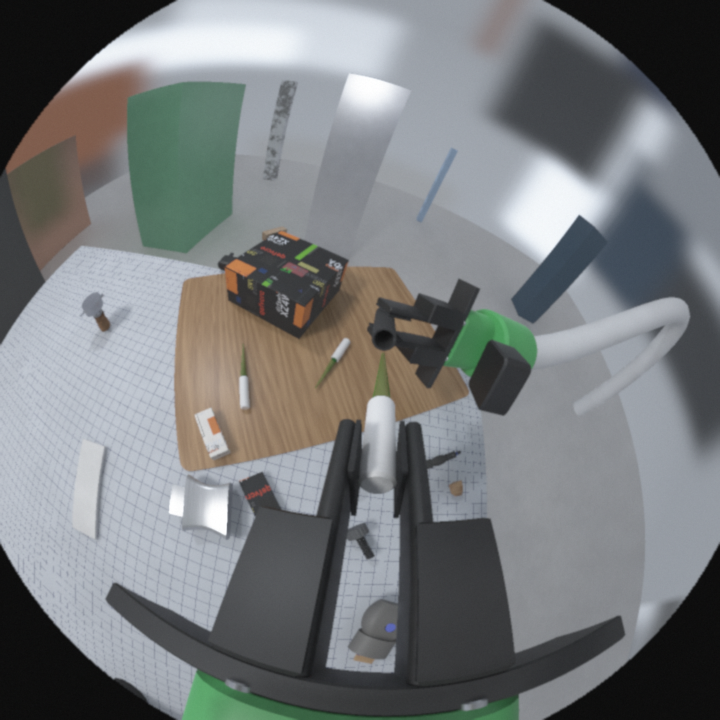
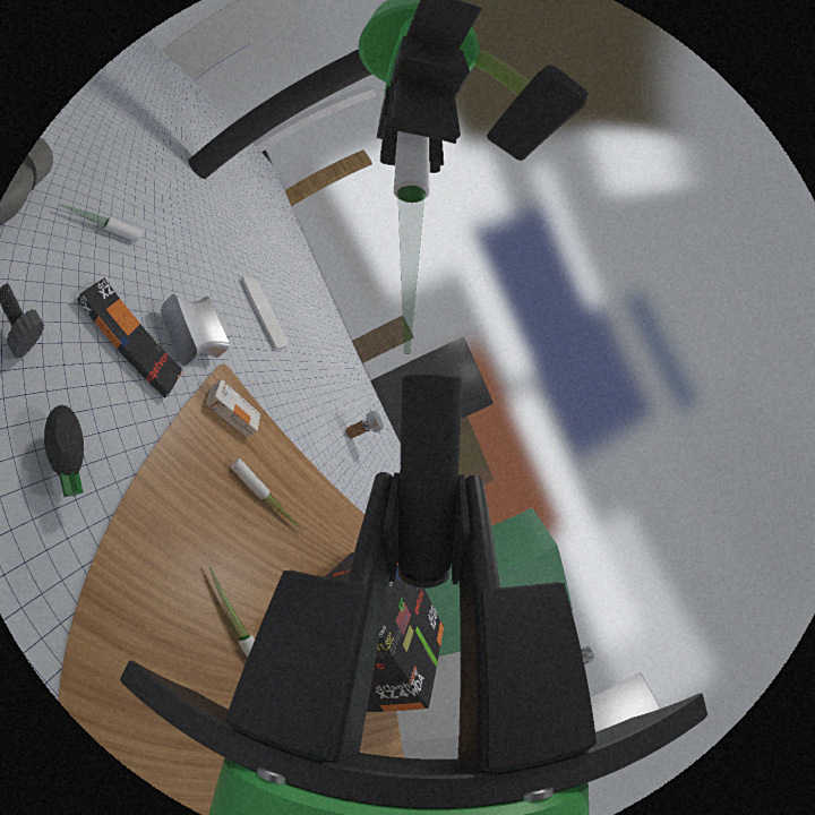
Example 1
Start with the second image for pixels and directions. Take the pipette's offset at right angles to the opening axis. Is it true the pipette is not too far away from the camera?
Yes
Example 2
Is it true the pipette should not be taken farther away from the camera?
No
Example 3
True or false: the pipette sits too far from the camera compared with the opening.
False
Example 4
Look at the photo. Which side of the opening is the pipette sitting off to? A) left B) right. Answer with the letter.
A
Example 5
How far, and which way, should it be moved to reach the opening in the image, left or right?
6.3 mm right
